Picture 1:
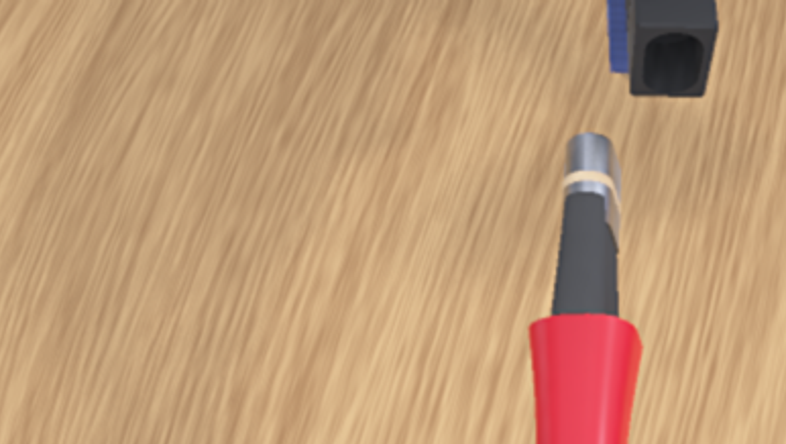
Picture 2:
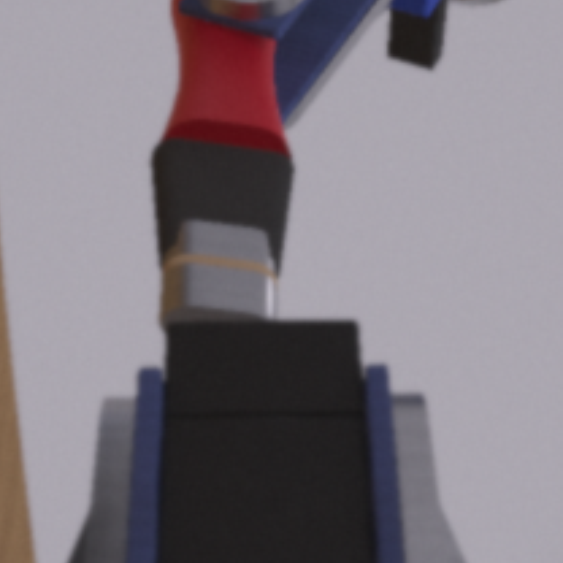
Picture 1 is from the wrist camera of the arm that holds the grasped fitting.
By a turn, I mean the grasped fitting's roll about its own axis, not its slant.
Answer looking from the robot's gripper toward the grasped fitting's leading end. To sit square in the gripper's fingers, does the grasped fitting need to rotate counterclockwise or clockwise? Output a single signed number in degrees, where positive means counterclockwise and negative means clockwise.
-11
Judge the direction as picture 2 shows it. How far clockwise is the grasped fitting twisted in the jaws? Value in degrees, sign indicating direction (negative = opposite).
11
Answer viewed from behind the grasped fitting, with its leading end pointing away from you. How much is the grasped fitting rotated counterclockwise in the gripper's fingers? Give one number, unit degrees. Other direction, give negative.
11
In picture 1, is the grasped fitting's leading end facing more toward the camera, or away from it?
Away
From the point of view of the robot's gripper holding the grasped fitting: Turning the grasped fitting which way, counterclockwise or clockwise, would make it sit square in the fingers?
Clockwise
